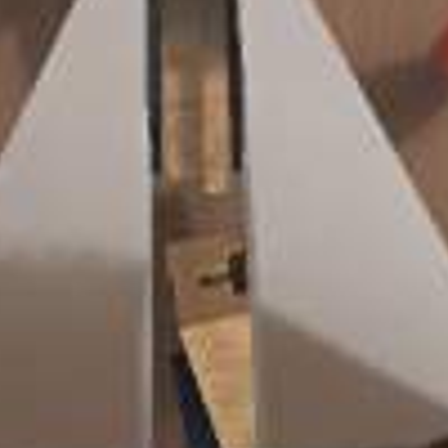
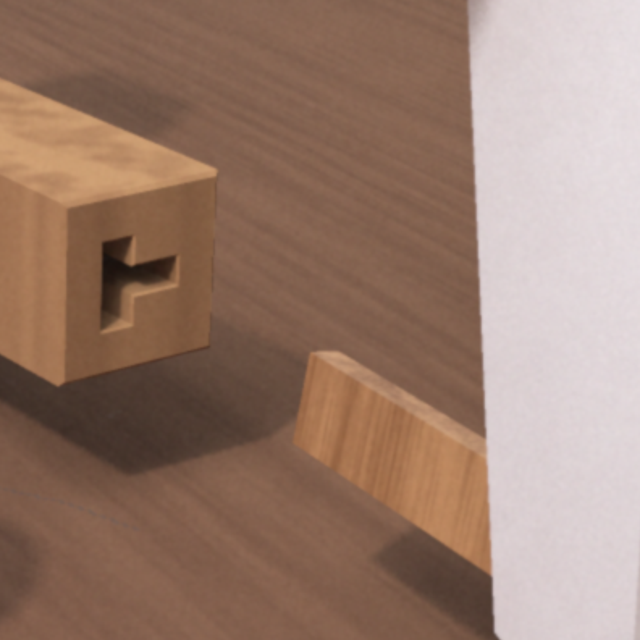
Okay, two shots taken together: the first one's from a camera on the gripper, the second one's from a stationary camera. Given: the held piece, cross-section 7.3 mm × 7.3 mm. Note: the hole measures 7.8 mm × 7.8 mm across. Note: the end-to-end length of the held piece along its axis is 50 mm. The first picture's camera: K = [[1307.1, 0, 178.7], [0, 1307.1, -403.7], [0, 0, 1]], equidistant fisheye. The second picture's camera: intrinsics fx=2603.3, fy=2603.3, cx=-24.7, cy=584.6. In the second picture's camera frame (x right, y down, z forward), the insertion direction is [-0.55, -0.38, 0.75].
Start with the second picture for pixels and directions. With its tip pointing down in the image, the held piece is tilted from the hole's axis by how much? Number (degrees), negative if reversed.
-3
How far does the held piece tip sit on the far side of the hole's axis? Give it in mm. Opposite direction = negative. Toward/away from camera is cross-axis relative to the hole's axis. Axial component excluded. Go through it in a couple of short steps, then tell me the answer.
The second picture: tip at (337, 394), hole at (140, 279)
The first picture: tip at (197, 173), hole at (223, 274)
Let g be the gap along the axis, d the offset away from the second picture's camera, and s the offset downward in the second picture
s ≈ 1.3 mm
In the second picture it looks 17.5 mm out along the axis: 0.66 g + 0.75 d = 17.5
In the first picture it looks 0.0 mm across the axis (right is positive): -0.84 d + 0.55 s = 0.0
Solving: g = 25.5 mm, d = 0.9 mm
=> +0.9
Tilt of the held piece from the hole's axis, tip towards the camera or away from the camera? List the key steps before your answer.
Tip at (337, 394)
10 mm back along its center line: (411, 440)
If it were straight, that would be at (425, 438)
The difference has a component of 10.4 px towards the camera
At about 9.07 px/mm, that's 10.4 / 9.07 = 1.1 mm
Its rear end leans asin(1.1 / 10) = 6° that way, so its tip points away from the camera
=> away
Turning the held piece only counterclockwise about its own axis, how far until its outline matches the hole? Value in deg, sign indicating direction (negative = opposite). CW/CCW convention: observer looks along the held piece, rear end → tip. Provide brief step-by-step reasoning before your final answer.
Across its tip, its midline runs from (329, 433) to (345, 355)
Matched to the hole, that would run from (335, 432) to (340, 356)
So it's rolled about 9° clockwise
=> +9
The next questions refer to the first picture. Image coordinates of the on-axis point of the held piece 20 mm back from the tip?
(194, 81)
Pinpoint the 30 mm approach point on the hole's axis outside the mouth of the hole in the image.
(194, 164)
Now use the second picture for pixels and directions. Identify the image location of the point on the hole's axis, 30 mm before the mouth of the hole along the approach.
(376, 394)
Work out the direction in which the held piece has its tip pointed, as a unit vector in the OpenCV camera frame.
[-0.43, -0.40, 0.81]
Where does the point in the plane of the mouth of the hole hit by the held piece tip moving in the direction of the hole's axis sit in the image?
(140, 296)
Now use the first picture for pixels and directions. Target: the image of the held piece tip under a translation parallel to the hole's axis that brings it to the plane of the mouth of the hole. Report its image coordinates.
(221, 266)
